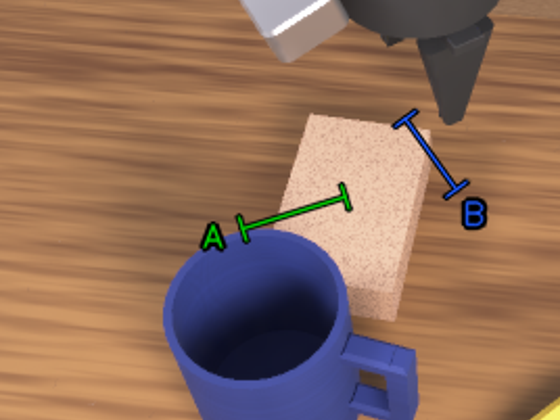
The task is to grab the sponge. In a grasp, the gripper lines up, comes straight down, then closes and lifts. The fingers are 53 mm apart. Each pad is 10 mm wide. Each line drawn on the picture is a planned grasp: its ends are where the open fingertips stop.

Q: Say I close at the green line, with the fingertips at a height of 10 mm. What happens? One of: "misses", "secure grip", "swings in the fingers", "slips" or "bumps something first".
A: bumps something first
